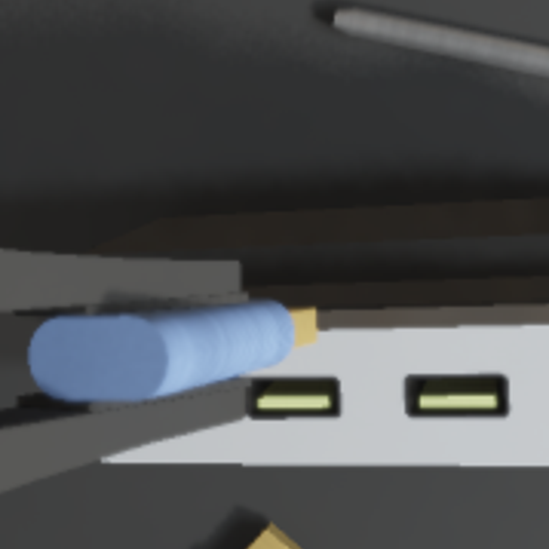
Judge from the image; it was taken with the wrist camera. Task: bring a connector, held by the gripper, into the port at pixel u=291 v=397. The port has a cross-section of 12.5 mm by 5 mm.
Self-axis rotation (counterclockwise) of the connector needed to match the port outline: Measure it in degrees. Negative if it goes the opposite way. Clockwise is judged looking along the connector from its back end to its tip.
0
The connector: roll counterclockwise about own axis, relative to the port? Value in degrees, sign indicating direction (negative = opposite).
0
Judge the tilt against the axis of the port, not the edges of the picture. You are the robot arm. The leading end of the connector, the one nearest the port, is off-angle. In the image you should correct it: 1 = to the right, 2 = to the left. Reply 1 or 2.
2
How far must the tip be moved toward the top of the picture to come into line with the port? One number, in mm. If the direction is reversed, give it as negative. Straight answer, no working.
-11.9
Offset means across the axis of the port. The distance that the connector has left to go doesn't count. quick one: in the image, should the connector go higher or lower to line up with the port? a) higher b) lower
b
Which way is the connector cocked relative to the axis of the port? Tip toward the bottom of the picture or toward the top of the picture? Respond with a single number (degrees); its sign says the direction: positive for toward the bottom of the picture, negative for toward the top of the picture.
8
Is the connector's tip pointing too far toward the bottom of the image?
Yes
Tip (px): [272, 325]
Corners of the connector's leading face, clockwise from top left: [228, 308], [316, 307], [317, 343], [229, 343]
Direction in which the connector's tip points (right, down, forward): [0.42, -0.03, 0.91]
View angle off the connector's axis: 22°
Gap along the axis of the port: 8.8 mm
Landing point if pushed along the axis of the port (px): [287, 311]
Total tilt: 12°
